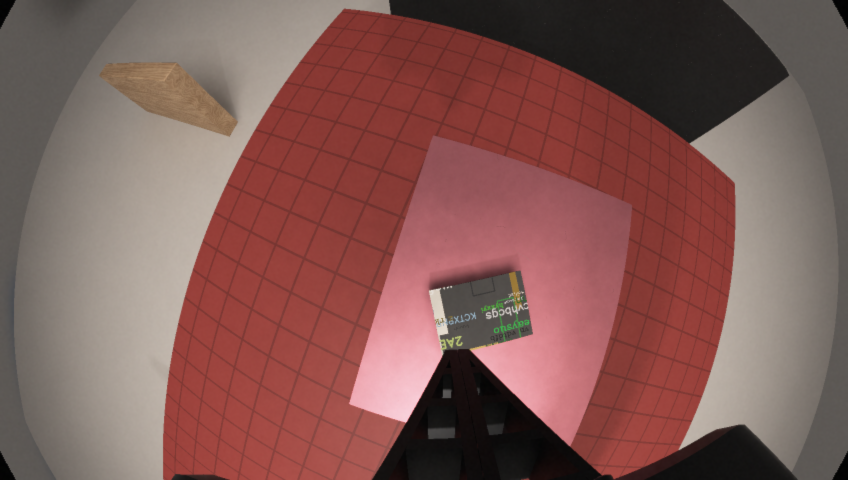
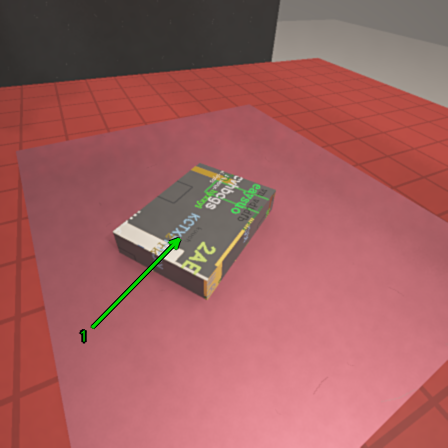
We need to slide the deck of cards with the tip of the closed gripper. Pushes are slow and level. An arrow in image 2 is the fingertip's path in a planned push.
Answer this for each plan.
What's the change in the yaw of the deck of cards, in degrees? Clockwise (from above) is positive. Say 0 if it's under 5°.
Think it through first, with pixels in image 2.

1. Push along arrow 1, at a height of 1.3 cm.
Center of mass: [202, 219]
Path: [92, 326] to [178, 239]
The line of the push goes through the center of mass.
That leaves almost no lever to turn it.
Answer: 0
